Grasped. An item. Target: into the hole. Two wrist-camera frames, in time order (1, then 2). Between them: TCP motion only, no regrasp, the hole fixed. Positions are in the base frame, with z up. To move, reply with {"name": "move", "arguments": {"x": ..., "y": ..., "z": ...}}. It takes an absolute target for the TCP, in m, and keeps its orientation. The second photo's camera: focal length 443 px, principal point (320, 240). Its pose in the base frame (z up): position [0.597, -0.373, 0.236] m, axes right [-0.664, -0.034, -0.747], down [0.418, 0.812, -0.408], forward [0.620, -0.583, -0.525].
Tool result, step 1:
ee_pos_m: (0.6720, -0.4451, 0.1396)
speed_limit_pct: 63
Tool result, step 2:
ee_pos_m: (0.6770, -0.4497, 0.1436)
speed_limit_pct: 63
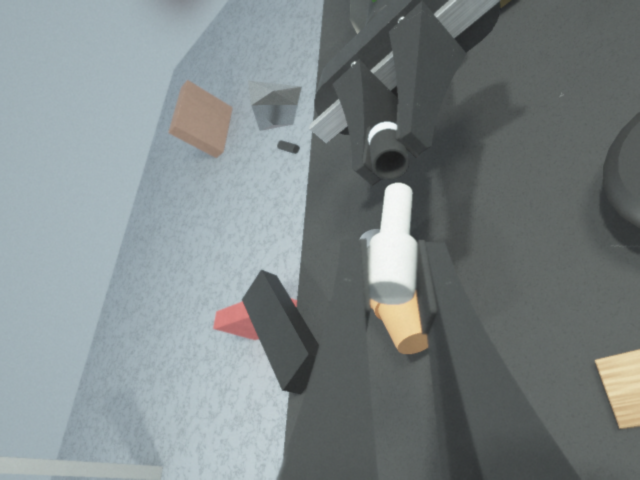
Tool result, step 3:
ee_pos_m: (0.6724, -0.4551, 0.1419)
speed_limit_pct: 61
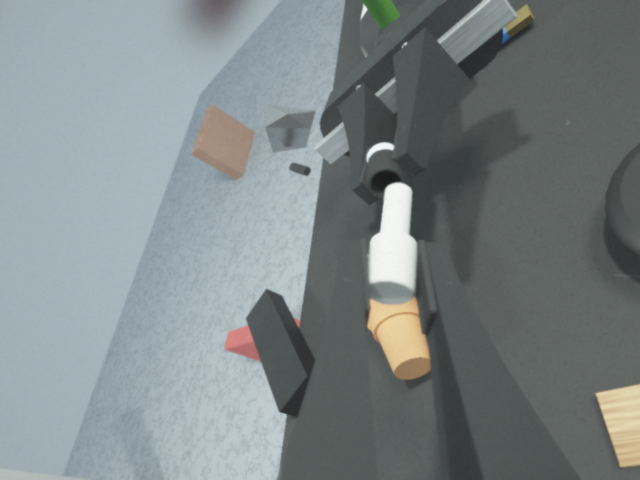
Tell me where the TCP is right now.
(0.6724, -0.4551, 0.1419)
